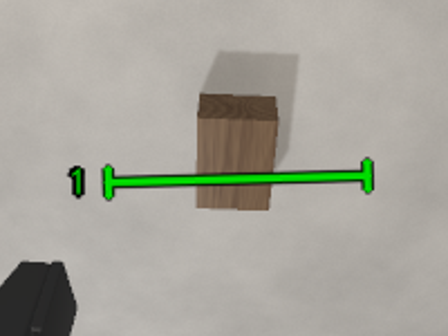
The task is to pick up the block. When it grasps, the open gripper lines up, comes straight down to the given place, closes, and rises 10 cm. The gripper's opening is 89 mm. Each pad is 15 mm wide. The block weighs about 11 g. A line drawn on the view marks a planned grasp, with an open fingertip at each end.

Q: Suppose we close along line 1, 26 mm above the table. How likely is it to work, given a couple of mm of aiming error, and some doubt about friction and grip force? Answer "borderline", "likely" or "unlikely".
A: unlikely
